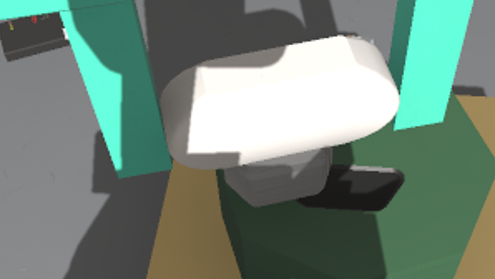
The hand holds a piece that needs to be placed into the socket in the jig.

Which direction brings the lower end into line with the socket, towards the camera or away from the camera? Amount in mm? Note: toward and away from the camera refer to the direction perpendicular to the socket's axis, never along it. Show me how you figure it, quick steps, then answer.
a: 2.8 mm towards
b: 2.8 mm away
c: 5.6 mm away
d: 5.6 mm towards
Lower end at [283, 185], socket at [341, 186]
Gap along the axis ≈ 3.0 mm
Pushed straight in, it lands at [283, 191]
Its miss has a component of 7.6 px towards the camera
Scale that way ≈ 2.74 px/mm
Offset = 7.6 / 2.74 = 2.8 mm
=> b
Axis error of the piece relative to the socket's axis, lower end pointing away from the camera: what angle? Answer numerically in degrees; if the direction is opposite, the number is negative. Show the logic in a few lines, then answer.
If it were straight, the piece would be seen about 36° from end-on
It's seen about 33° from end-on
Its back end leans 36 - 33 = 3° towards the camera, so its lower end points away from the camera
=> 3
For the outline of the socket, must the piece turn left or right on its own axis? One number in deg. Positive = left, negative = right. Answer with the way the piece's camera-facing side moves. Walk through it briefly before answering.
Across its lower end, its midline runs from [232, 196] to [333, 174]
Matched to the socket, that would run from [232, 182] to [335, 188]
So it's rolled about 18° right
=> 18
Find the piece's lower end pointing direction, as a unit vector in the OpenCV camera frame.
[0.01, 0.55, 0.83]
